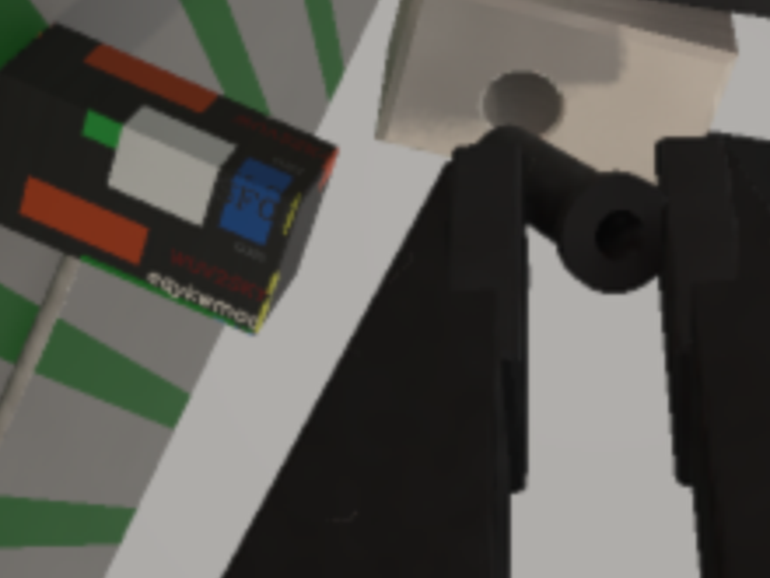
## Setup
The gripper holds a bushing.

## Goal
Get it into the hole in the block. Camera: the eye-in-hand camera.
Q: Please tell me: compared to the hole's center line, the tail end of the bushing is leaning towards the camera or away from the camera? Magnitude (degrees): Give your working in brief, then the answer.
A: Tip at (506, 162)
30 mm back along its center line: (607, 227)
If it were straight, that would be at (501, 340)
The difference has a component of 92.5 px towards the camera
At about 8.79 px/mm, that's 92.5 / 8.79 = 10.5 mm
Its tail end leans asin(10.5 / 30) = 20° that way, so its tip points away from the camera
So: 20° towards
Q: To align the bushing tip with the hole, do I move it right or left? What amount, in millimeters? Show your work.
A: Tip at (506, 162), hole at (522, 107)
Gap along the axis ≈ 11.1 mm
Pushed straight in, it lands at (508, 108)
Its miss has a component of 13.6 px left
Scale that way ≈ 9.05 px/mm
Offset = 13.6 / 9.05 = 1.5 mm
So: 1.5 mm right
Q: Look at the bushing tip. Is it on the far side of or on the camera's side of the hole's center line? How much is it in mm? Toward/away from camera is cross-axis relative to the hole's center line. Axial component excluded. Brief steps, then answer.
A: Tip at (506, 162), hole at (522, 107)
Gap along the axis ≈ 11.1 mm
Pushed straight in, it lands at (508, 108)
Its miss has a component of 1.2 px away from the camera
Scale that way ≈ 7.74 px/mm
Offset = 1.2 / 7.74 = 0.2 mm
So: 0.2 mm to the far side
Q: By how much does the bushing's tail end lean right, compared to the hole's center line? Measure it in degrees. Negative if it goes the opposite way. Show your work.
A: Tip at (506, 162)
30 mm back along its center line: (607, 227)
If it were straight, that would be at (501, 340)
The difference has a component of 102.6 px right
At about 10.95 px/mm, that's 102.6 / 10.95 = 9.4 mm
Its tail end leans asin(9.4 / 30) = 18° that way, so its tip points left
So: 18
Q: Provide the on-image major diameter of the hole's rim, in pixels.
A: 79
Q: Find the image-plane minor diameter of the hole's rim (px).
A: 67
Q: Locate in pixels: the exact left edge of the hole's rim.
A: (482, 106)
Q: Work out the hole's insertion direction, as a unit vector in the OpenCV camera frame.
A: [-0.03, -0.57, 0.82]
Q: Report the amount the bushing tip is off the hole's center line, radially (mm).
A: 1.5
